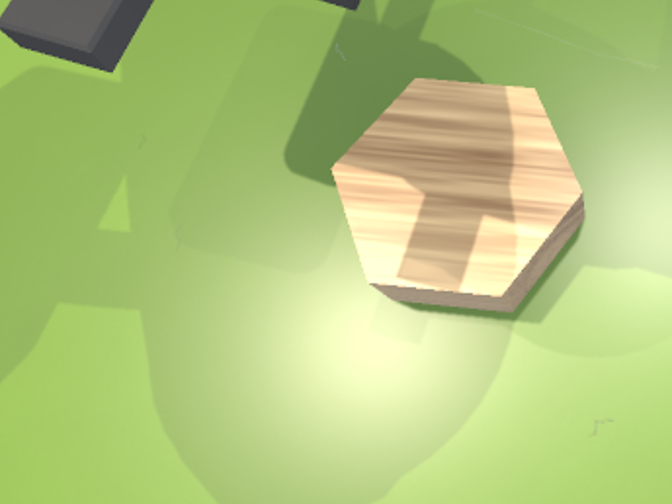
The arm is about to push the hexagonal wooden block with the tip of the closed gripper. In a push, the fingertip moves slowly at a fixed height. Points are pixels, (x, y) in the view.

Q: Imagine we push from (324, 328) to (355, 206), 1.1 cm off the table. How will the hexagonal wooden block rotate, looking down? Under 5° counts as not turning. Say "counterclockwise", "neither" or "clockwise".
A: clockwise
